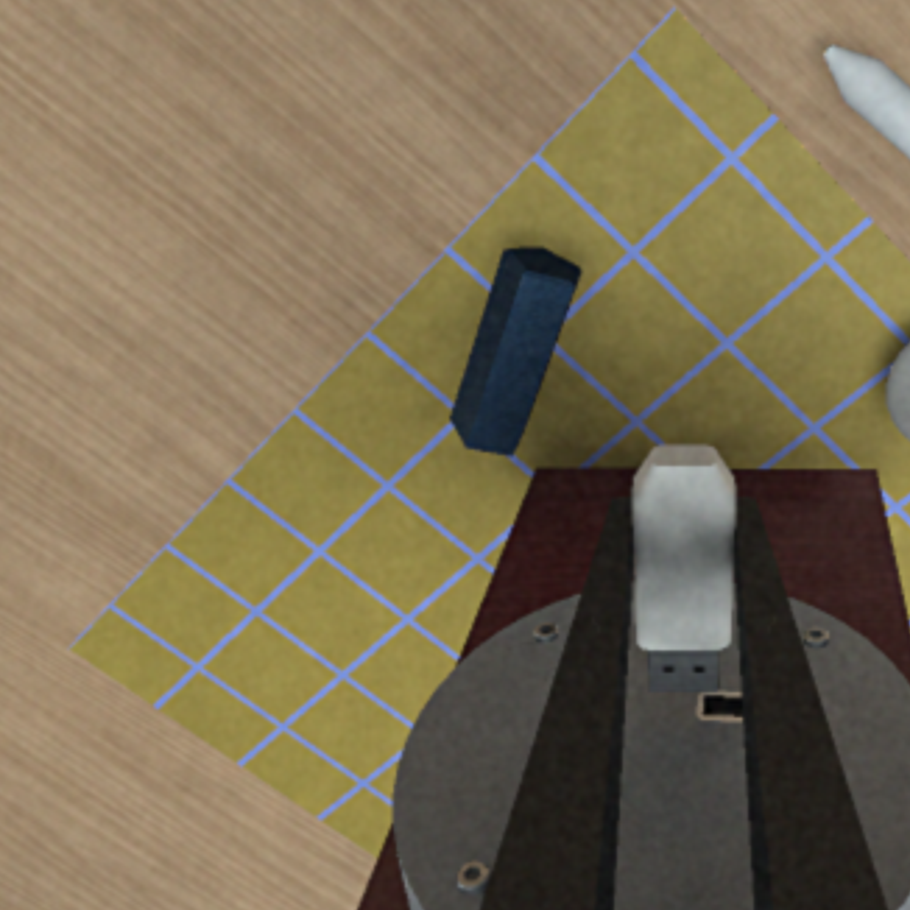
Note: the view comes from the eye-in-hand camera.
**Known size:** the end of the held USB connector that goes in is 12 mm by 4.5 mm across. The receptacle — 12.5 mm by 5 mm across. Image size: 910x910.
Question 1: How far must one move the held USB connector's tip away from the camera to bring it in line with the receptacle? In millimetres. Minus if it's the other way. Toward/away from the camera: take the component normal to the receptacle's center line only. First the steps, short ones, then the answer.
Leading end at (683, 683), receptacle at (738, 706)
Gap along the axis ≈ 6.9 mm
Pushed straight in, it lands at (684, 713)
Its miss has a component of 5.4 px closer to the camera
Scale that way ≈ 4.15 px/mm
Offset = 5.4 / 4.15 = 1.3 mm
Final answer: 1.3
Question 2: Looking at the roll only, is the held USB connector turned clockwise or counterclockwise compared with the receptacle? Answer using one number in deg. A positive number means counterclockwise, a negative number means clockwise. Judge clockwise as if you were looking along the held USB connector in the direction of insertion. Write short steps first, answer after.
Across its leading end, its midline runs from (649, 683) to (717, 683)
Matched to the receptacle, that would run from (649, 681) to (717, 685)
So it's rolled about 4° counterclockwise
Final answer: 4
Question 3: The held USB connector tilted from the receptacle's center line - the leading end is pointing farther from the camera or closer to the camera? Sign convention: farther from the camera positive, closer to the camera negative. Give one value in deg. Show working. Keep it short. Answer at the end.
Leading end at (683, 683)
30 mm back along its center line: (683, 547)
If it were straight, that would be at (676, 540)
The difference has a component of 6.8 px closer to the camera
At about 3.64 px/mm, that's 6.8 / 3.64 = 1.9 mm
Its back end leans asin(1.9 / 30) = 4° that way, so its leading end points farther from the camera
Final answer: 4
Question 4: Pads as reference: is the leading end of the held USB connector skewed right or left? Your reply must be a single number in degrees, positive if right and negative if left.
0
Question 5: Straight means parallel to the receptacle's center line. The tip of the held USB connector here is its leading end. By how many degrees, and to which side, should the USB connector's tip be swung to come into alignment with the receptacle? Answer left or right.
2 degrees, right
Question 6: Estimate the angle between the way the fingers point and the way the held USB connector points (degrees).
90
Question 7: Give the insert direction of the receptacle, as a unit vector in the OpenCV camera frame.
[0.04, 0.90, 0.42]
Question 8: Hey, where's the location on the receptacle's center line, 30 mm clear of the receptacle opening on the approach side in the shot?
(735, 568)
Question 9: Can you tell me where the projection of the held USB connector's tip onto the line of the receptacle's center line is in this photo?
(737, 676)
